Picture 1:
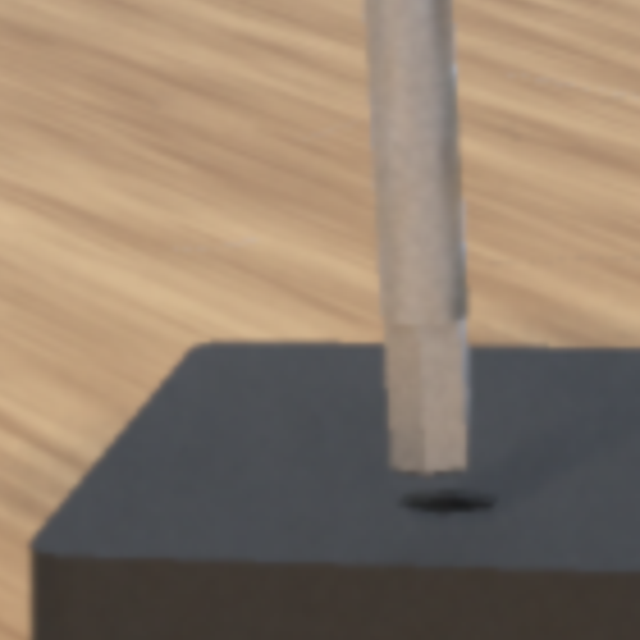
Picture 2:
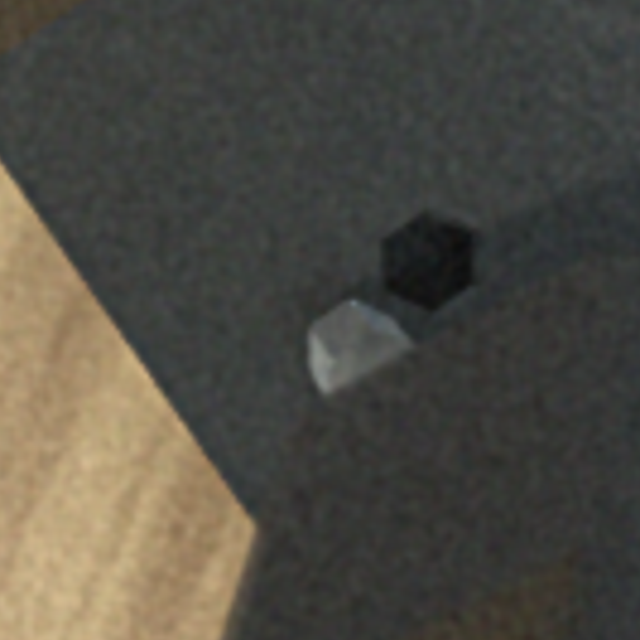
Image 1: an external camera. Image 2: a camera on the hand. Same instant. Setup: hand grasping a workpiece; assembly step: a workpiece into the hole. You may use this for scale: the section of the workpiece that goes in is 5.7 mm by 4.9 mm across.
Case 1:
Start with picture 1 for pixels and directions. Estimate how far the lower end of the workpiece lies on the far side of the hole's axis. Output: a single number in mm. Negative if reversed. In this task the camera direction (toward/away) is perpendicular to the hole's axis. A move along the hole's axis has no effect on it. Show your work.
Picture 1: leading end at [432, 468], hole at [447, 501]
Picture 2: leading end at [350, 344], hole at [432, 265]
Let g be the gap along the axis, d the offset away from picture 1's camera, and s the offset to the right in picture 1
s ≈ -1.0 mm
In picture 1 it looks 2.1 mm out along the axis: 0.97 g + 0.23 d = 2.1
In picture 2 it looks -6.7 mm across the axis (right is positive): 1.0 d - 0.03 s = -6.7
Solving: g = 3.8 mm, d = -6.7 mm
=> -6.7

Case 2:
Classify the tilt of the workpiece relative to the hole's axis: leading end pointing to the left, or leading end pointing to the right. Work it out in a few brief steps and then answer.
Leading end at [432, 468]
20 mm back along its center line: [416, 163]
If it were straight, that would be at [430, 163]
The difference has a component of 13.9 px to the left
At about 15.62 px/mm, that's 13.9 / 15.62 = 0.9 mm
Its rear end leans asin(0.9 / 20) = 3° that way, so its leading end points to the right
=> right

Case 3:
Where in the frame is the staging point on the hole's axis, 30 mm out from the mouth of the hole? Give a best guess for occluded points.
[444, 50]

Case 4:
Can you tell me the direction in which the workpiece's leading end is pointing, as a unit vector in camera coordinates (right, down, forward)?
[0.06, 0.98, 0.17]

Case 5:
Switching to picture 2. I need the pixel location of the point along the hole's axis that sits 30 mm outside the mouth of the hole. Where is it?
[556, 398]

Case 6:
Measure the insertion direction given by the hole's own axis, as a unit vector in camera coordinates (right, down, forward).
[-0.29, -0.13, 0.95]

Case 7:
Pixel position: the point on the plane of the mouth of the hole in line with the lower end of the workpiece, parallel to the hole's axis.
[339, 328]

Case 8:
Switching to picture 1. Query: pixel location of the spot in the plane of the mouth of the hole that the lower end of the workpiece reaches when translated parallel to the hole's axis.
[433, 525]

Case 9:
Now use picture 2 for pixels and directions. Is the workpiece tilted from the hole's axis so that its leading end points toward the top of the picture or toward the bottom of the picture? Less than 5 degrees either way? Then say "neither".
neither
